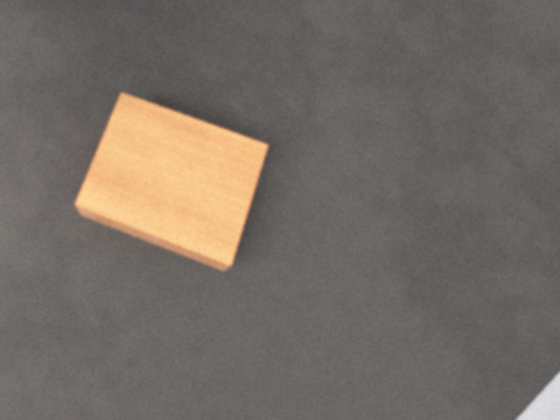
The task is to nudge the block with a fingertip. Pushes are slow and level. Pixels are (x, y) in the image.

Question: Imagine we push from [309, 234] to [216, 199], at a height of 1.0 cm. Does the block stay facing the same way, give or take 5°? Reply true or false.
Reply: true
